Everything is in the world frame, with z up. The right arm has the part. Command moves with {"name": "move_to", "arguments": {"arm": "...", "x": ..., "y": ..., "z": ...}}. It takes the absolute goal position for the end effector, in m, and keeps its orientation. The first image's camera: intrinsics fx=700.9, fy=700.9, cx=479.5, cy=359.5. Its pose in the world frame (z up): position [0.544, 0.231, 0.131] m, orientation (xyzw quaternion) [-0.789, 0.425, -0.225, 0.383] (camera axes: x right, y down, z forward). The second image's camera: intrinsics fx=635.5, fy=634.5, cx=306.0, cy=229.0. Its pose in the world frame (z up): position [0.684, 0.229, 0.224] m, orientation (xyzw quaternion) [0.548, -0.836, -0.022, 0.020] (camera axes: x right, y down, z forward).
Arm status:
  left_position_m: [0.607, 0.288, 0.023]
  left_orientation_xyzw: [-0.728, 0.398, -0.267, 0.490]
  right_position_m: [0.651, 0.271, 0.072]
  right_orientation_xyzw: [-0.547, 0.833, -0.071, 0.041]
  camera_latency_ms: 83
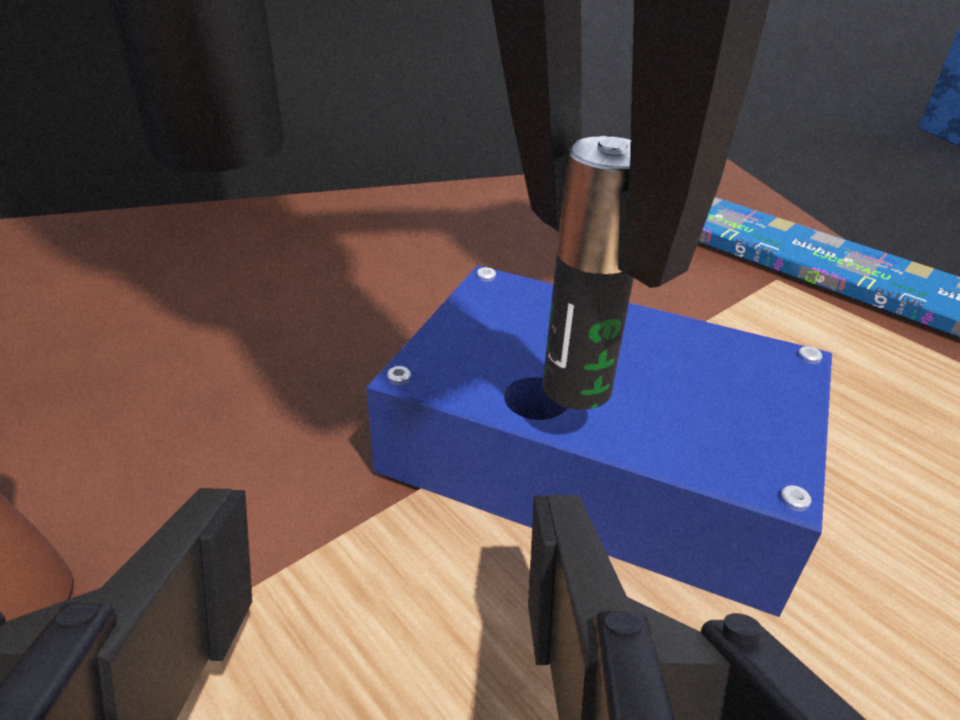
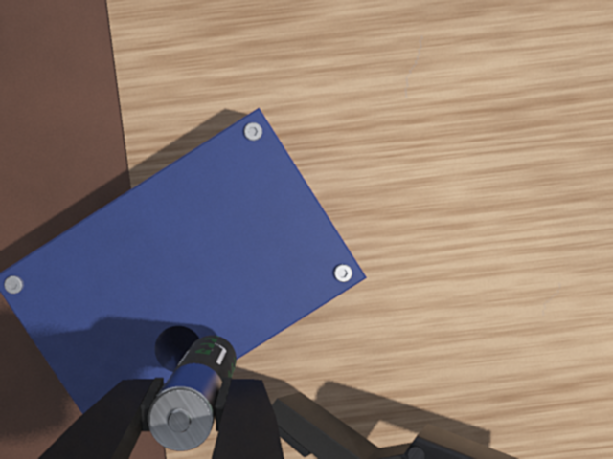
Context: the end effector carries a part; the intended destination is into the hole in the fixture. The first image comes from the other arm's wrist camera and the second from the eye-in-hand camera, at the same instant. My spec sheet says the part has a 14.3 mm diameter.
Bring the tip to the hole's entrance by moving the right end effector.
{"name": "move_to", "arguments": {"arm": "right", "x": 0.656, "y": 0.282, "z": 0.061}}
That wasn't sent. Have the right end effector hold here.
{"name": "move_to", "arguments": {"arm": "right", "x": 0.651, "y": 0.271, "z": 0.072}}
